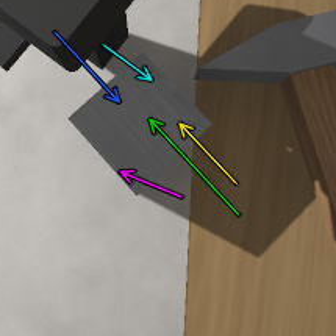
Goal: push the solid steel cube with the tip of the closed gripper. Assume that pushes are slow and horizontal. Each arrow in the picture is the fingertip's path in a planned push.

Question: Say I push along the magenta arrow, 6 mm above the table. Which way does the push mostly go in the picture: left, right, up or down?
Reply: left

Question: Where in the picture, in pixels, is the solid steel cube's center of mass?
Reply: (140, 127)

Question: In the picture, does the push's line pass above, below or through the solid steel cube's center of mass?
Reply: Below it

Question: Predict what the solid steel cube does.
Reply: It slides, and turns clockwise by about 30° (seen from above).
